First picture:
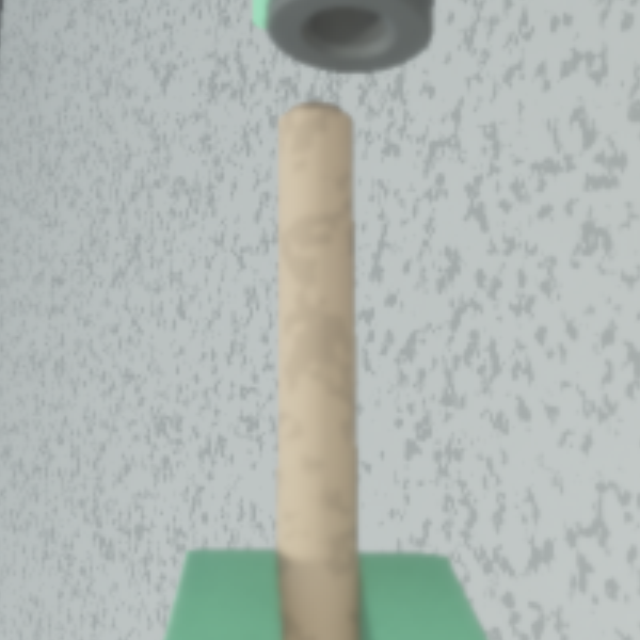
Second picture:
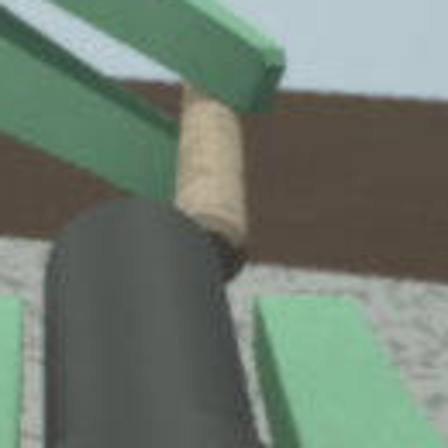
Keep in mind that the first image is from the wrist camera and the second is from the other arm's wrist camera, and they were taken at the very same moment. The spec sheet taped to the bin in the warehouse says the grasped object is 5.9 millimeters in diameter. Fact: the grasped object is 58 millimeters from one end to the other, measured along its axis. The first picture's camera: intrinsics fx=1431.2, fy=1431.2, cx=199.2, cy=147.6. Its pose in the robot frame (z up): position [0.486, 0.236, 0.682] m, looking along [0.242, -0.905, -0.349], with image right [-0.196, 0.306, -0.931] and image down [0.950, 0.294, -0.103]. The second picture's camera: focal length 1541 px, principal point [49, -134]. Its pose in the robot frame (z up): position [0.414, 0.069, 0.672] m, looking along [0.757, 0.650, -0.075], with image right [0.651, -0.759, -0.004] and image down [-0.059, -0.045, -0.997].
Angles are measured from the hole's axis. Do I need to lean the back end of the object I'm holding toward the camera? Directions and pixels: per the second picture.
Yes.
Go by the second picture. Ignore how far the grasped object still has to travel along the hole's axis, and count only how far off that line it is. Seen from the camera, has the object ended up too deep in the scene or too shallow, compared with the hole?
Too deep
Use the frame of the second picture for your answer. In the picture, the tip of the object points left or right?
left
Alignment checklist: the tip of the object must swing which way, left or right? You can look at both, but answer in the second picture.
right
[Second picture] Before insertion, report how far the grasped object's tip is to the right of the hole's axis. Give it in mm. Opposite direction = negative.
5.9
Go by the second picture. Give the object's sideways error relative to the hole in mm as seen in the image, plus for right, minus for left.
+5.9 mm
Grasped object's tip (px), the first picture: [315, 110]
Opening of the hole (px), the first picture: [347, 33]
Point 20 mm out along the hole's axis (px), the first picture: [330, 270]
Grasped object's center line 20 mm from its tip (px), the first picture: [317, 358]
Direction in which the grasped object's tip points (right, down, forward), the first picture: [0.02, -0.95, 0.32]
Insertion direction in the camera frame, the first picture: [0.11, -0.88, 0.46]
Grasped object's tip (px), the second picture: [208, 255]
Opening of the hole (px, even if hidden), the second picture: [132, 276]
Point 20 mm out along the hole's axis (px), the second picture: [119, 159]
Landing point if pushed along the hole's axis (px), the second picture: [214, 281]
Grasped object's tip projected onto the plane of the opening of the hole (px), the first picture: [319, 69]
